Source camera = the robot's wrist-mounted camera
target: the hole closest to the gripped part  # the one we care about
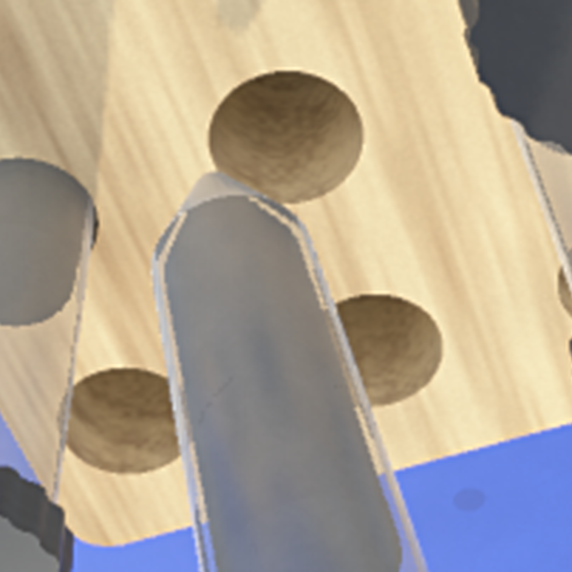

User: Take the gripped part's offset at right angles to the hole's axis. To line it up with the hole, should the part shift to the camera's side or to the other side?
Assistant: the camera's side
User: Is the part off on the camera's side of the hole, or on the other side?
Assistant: the other side
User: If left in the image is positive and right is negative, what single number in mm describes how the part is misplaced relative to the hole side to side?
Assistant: +10.1 mm
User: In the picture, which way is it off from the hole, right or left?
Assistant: left
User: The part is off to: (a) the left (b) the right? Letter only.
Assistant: a
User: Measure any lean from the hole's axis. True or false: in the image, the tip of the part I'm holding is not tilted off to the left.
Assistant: False
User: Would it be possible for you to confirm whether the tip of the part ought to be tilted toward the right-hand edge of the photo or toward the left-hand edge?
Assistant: It ought to be tilted toward the right-hand edge.
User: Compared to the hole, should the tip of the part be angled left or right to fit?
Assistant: Right.
